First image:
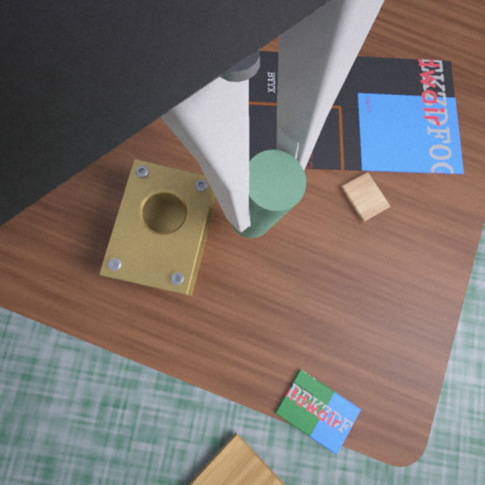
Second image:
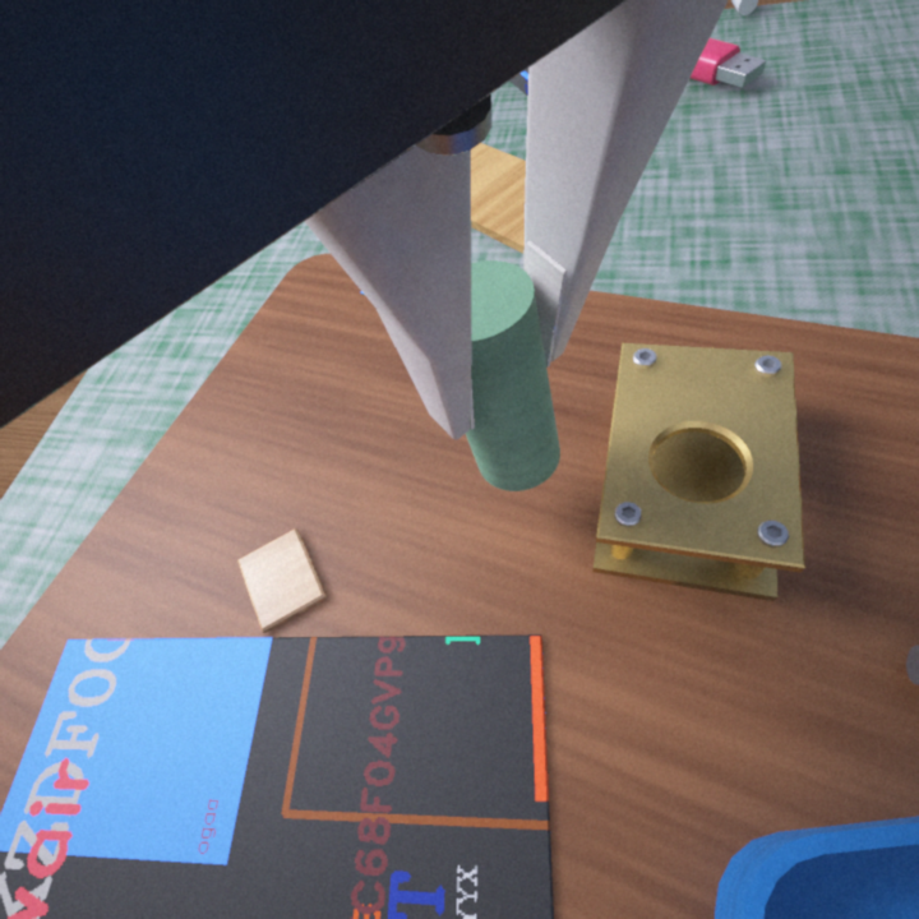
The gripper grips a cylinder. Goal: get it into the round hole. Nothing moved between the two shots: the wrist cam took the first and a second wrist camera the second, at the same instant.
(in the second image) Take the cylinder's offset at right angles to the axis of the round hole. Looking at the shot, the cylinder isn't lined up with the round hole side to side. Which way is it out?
Left

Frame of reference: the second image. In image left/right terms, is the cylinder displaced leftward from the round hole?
Yes

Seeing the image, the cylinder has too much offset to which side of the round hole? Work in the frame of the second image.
The left

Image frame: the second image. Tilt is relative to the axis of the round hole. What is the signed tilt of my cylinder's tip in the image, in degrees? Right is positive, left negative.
5°

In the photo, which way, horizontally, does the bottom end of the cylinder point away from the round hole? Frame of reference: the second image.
Right
